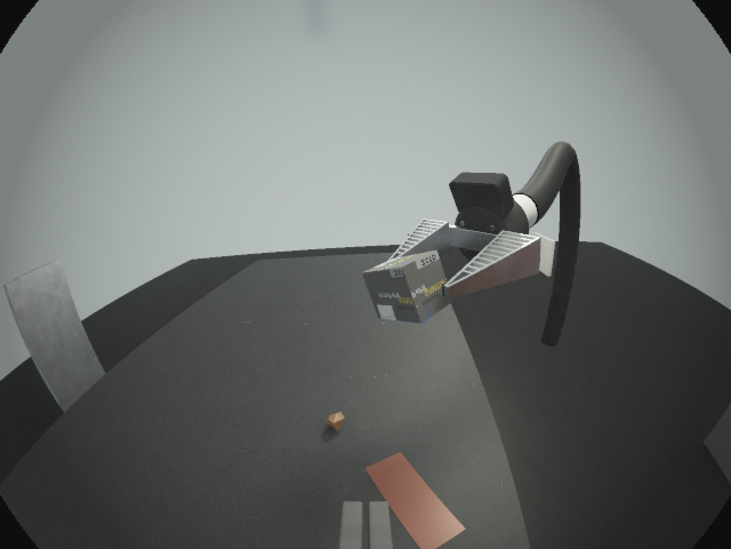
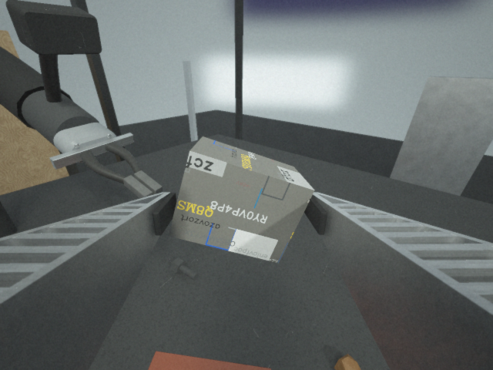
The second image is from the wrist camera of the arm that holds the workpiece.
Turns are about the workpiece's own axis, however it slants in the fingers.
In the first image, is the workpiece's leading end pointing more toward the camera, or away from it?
toward
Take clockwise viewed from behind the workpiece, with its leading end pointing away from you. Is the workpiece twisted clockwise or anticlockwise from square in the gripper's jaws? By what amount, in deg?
clockwise, 18.4 deg
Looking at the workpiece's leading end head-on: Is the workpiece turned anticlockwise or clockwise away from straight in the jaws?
anticlockwise
